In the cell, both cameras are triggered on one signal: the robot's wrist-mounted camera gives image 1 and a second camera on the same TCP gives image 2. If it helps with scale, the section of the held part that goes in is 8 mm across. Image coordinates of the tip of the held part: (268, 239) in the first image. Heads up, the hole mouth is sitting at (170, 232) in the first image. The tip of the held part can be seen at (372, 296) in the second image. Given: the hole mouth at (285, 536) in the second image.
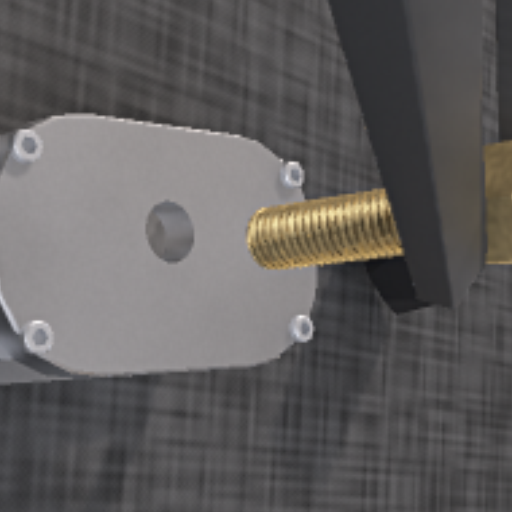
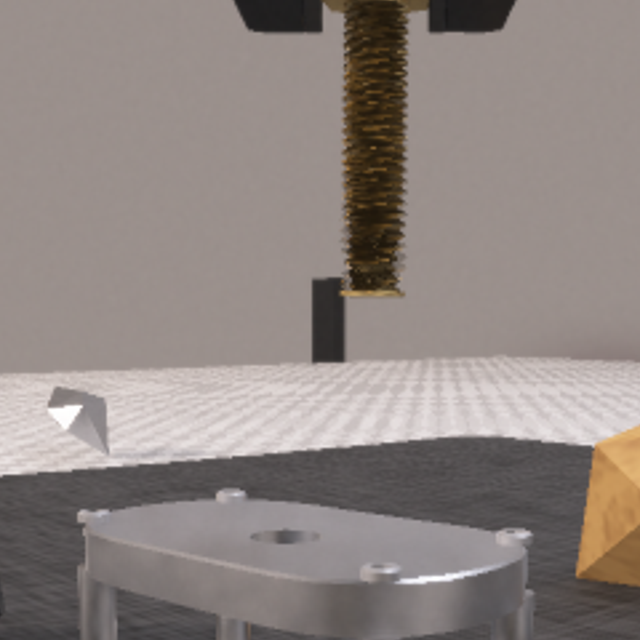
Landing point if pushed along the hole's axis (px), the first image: (115, 261)
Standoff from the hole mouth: 28.9 mm
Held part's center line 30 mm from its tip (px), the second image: (376, 43)
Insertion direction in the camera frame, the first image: [-0.83, 0.07, 0.55]
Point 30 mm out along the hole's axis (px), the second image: (285, 287)
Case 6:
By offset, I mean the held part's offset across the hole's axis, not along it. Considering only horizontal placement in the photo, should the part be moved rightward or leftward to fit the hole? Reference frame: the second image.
It should be moved leftward.
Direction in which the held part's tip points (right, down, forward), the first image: [-0.83, 0.07, 0.56]
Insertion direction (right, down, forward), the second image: [0.00, 1.00, 0.03]
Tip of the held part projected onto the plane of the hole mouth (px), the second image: (372, 541)
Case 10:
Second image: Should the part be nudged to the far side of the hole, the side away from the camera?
Yes
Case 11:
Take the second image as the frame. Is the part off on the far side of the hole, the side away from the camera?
No
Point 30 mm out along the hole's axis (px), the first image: (327, 207)
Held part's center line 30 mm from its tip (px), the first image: (462, 212)
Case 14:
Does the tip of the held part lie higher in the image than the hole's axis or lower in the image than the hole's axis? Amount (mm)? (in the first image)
Lower, 2.9 mm
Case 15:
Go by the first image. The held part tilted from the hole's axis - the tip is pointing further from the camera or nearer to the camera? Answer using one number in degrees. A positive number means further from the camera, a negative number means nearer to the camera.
0
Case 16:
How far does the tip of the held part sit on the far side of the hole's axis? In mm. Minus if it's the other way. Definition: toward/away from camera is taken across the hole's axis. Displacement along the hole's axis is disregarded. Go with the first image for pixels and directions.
-10.5
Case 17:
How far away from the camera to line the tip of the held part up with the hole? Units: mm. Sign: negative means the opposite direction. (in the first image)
10.5
